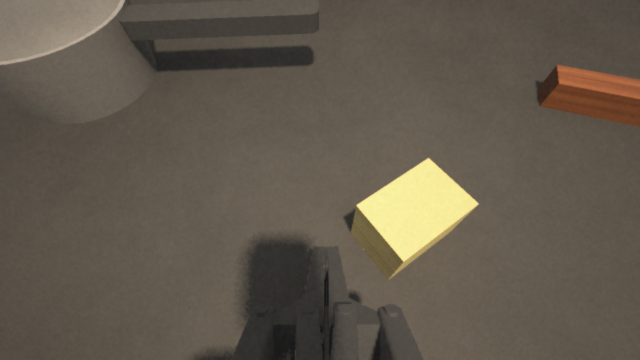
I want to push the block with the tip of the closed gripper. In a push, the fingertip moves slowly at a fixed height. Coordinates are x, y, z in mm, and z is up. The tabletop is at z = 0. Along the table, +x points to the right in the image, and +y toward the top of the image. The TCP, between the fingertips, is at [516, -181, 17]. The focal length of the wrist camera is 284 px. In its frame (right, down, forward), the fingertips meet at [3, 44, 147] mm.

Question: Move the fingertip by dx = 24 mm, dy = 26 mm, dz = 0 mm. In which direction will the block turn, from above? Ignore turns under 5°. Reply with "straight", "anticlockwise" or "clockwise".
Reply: clockwise

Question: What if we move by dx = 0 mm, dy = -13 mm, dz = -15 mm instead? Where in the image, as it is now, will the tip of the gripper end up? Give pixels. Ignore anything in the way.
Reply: [326, 296]

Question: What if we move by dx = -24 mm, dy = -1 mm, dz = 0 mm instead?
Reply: [279, 267]

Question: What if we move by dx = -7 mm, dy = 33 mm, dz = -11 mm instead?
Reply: [314, 214]
